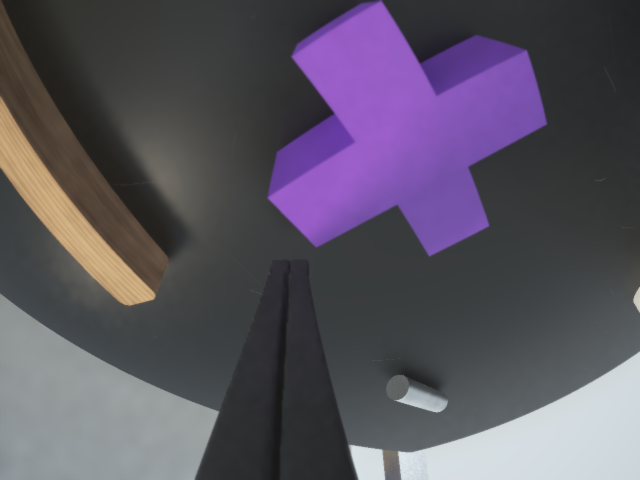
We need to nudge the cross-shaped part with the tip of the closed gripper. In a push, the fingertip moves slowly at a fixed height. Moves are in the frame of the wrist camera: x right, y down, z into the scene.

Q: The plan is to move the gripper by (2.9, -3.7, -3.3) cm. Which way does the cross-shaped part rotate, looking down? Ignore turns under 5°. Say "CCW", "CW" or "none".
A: CW

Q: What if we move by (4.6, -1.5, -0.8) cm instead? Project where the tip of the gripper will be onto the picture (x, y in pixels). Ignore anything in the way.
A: (409, 236)

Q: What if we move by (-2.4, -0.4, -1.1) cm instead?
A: (224, 267)

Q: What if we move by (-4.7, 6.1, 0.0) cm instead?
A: (194, 400)

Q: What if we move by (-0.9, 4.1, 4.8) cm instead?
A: (283, 335)

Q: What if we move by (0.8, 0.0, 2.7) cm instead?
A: (311, 268)
